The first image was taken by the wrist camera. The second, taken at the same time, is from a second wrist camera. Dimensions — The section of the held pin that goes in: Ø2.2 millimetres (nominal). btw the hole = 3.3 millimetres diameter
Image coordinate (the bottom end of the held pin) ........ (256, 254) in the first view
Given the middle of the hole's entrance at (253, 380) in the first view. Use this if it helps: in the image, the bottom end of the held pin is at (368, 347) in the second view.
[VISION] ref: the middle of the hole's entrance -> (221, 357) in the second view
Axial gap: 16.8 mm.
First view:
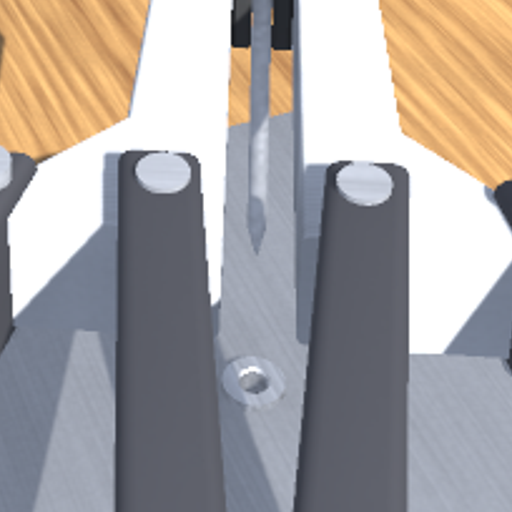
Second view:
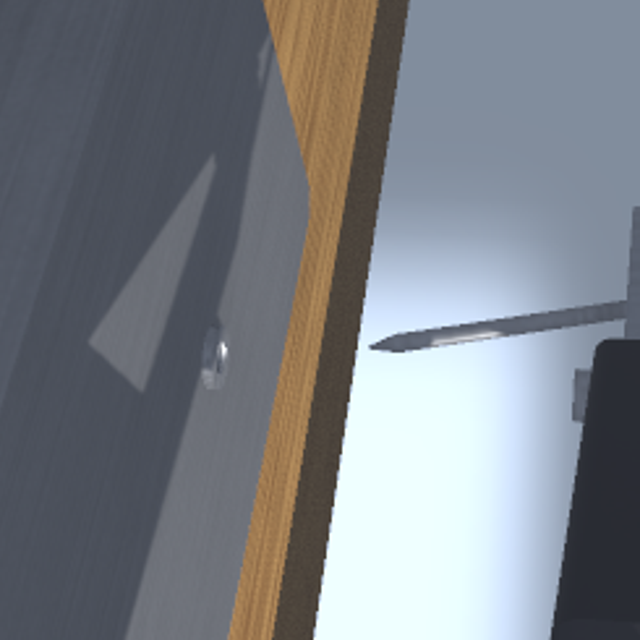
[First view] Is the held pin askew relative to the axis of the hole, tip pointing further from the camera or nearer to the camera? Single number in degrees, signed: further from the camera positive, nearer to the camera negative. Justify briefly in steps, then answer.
If it were straight, the held pin would be seen about 47° from end-on
It's seen about 66° from end-on
Its back end leans 66 - 47 = 19° further from the camera, so its tip points nearer to the camera
Answer: -19
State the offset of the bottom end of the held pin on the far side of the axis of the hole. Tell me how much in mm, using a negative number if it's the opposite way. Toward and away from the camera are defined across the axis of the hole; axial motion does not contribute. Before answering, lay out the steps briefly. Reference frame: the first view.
The first view: tip at (256, 254), hole at (253, 380)
The second view: tip at (368, 347), hole at (221, 357)
Let g be the gap along the axis, d the offset away from the first view's camera, and s the offset to the right in the first view
s ≈ -0.2 mm
In the first view it looks 13.7 mm out along the axis: 0.69 g + 0.73 d = 13.7
In the second view it looks 16.8 mm out along the axis: 0.97 g + 0.21 d + 0.15 s = 16.8
Solving: g = 16.7 mm, d = 3.0 mm
Answer: 3.0
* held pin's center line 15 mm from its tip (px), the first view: (259, 129)
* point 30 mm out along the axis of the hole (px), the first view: (261, 181)
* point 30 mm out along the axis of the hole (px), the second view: (477, 368)
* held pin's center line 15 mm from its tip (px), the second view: (493, 329)
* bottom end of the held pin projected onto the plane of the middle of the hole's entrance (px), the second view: (227, 341)
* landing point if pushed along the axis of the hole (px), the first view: (252, 361)
